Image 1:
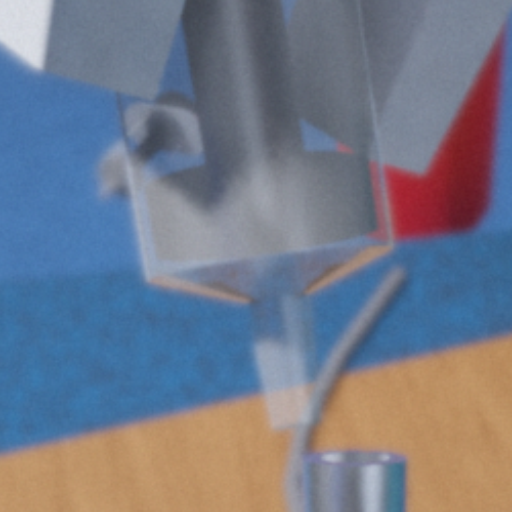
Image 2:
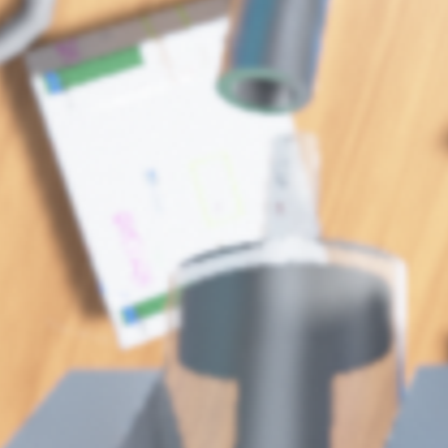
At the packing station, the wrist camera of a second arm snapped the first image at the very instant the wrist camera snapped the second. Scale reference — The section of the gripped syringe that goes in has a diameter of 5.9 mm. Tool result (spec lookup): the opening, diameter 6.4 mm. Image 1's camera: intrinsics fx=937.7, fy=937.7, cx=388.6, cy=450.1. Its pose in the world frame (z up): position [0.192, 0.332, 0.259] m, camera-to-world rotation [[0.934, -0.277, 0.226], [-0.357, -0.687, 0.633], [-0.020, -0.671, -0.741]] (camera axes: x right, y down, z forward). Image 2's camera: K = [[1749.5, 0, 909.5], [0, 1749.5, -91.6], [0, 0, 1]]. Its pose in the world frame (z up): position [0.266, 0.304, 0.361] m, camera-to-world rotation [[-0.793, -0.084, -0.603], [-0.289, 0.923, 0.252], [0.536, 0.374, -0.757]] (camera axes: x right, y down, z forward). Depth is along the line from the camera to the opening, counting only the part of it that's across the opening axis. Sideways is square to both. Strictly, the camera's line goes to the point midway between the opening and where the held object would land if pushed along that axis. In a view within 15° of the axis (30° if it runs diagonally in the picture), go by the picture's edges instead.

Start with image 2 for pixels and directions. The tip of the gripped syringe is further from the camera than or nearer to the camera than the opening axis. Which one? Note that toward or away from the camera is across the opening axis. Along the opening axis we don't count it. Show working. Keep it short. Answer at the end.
Image 2: leading end at (293, 140), opening at (263, 92)
Image 1: leading end at (297, 425), opening at (354, 457)
Let g be the gap along the axis, d the offset away from image 2's camera, and s the offset to the right in image 2
s ≈ 3.8 mm
In image 2 it looks 4.4 mm out along the axis: 0.88 g + 0.48 d - 0.01 s = 4.4
In image 1 it looks -5.3 mm across the axis (right is positive): -0.44 d - 0.9 s = -5.3
Solving: g = 2.7 mm, d = 4.3 mm
Final answer: further
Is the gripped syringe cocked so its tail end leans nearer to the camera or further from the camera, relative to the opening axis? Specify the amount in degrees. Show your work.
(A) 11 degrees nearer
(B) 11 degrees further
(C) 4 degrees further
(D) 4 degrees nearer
If it were straight, the gripped syringe would be seen about 63° from end-on
It's seen about 67° from end-on
Its tail end leans 67 - 63 = 4° further from the camera, so its leading end points nearer to the camera
Final answer: C
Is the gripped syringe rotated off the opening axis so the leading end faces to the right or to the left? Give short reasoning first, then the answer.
Leading end at (293, 140)
30 mm back along its center line: (283, 427)
If it were straight, that would be at (242, 419)
The difference has a component of 42.9 px to the right
At about 10.93 px/mm, that's 42.9 / 10.93 = 3.9 mm
Its tail end leans asin(3.9 / 30) = 7° that way, so its leading end points to the left
Final answer: left
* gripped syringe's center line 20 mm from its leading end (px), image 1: (263, 208)
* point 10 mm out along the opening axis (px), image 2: (246, 179)
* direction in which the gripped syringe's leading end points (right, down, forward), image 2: [-0.14, -0.87, 0.48]
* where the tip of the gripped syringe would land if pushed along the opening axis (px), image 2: (297, 117)
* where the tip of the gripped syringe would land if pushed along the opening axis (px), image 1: (297, 453)
